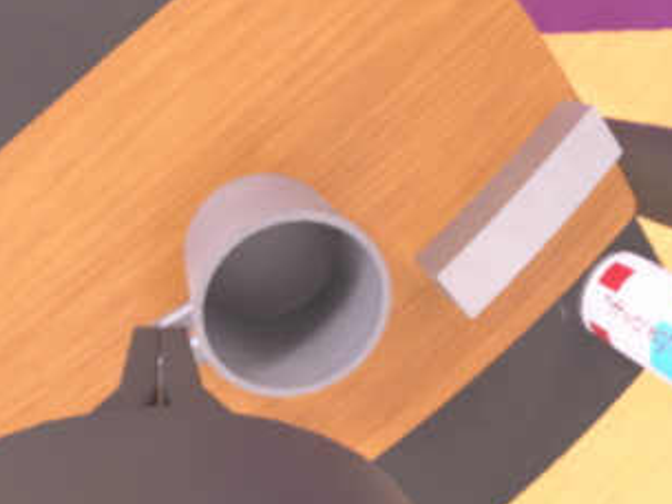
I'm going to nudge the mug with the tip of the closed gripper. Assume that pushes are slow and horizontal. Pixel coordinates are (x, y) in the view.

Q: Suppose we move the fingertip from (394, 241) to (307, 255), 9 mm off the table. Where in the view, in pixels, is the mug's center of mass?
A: (263, 278)

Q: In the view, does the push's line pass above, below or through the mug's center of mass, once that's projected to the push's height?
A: Through it

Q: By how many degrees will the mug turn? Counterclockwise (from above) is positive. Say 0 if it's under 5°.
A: 0
